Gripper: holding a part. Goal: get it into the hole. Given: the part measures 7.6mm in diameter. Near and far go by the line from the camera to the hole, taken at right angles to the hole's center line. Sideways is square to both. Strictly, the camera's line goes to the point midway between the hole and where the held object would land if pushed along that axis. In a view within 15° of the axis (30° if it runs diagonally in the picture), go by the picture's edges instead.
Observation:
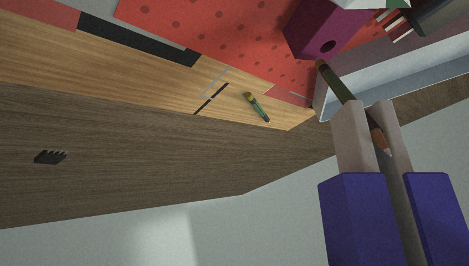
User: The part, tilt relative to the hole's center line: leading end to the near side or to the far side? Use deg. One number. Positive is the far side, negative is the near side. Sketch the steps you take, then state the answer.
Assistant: If it were straight, the part would be seen about 60° from end-on
It's seen about 30° from end-on
Its rear end leans 60 - 30 = 30° to the near side, so its leading end points to the far side
So: 30
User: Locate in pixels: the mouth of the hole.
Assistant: [327, 46]
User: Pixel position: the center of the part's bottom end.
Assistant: [319, 63]
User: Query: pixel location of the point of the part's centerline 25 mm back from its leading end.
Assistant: [330, 78]
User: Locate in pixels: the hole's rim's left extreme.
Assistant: [320, 51]
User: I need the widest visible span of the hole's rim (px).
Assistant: 18
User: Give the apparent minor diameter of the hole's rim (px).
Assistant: 9
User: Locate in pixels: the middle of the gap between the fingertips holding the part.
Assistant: [358, 110]
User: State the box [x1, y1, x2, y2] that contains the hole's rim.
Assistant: [319, 40, 335, 52]
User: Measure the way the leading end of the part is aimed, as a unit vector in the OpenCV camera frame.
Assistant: [-0.01, -0.63, 0.77]
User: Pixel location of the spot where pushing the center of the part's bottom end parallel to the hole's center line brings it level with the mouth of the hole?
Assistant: [316, 57]
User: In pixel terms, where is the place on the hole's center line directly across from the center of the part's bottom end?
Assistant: [331, 52]
